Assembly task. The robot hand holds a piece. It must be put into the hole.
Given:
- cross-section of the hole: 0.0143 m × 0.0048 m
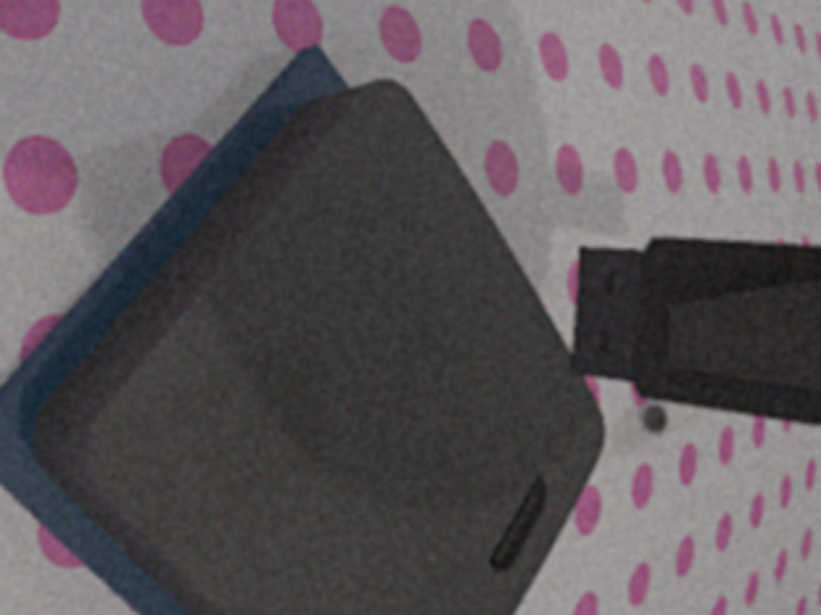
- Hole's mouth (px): (521, 526)
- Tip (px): (582, 310)
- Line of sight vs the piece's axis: 62.8°
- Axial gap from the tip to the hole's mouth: 13.7 mm
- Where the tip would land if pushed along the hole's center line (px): (491, 312)
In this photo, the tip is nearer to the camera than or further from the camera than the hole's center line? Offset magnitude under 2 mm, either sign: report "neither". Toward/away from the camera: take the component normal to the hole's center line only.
Nearer
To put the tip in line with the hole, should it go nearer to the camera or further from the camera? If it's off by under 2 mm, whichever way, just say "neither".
Further
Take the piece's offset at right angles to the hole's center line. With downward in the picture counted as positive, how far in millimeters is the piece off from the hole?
-26.2 mm
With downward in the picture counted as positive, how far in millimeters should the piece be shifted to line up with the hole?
+26.2 mm
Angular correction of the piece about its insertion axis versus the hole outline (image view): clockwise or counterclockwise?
clockwise
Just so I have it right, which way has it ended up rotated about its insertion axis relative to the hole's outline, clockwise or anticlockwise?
Anticlockwise
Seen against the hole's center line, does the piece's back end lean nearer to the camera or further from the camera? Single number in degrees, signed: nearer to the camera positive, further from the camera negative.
-7.0
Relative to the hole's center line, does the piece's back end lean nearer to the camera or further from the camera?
Further
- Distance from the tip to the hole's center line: 28.3 mm
